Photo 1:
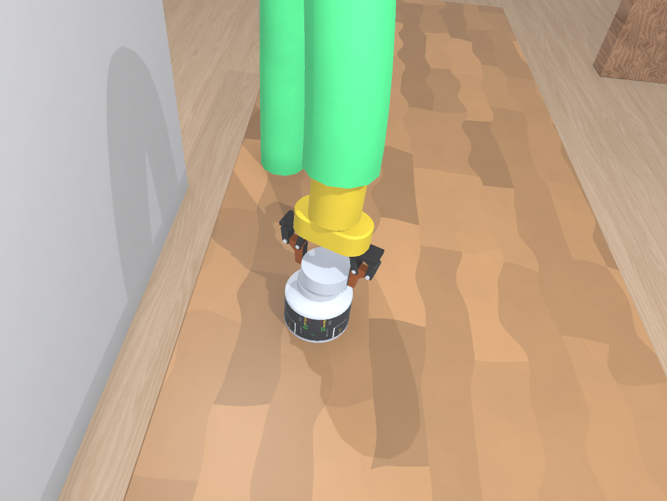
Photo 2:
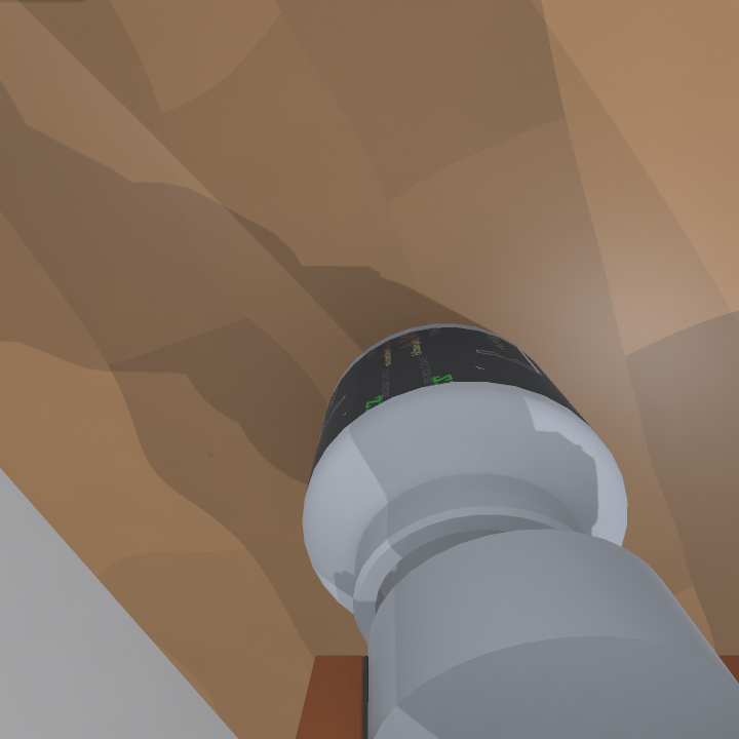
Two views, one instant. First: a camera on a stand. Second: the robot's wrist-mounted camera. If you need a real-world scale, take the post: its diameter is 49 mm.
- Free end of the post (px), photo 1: [320, 278]
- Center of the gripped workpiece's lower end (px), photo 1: [325, 276]
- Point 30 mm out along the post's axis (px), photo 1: [322, 258]
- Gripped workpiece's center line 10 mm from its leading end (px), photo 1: [326, 269]
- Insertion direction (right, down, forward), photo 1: [-0.08, 0.71, 0.70]
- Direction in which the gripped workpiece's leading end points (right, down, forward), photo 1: [-0.11, 0.69, 0.71]
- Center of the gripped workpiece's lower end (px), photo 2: [517, 644]
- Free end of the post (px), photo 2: [479, 611]
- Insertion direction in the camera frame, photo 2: [0.03, -0.39, 0.92]
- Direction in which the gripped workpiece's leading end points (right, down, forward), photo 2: [0.00, -0.39, 0.92]
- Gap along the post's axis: 6.5 mm
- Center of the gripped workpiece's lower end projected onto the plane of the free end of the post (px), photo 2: [508, 611]
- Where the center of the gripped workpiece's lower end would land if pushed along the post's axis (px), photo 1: [324, 280]
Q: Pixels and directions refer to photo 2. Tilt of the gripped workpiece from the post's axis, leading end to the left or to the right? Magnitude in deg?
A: Left, 2 deg
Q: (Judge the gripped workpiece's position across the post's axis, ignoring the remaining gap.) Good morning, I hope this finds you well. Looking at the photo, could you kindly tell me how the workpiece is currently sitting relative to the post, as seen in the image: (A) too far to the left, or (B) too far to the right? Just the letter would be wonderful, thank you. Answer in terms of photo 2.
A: B
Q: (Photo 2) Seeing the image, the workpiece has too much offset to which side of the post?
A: The right
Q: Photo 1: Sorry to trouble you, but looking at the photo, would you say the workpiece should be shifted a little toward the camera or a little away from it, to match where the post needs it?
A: away
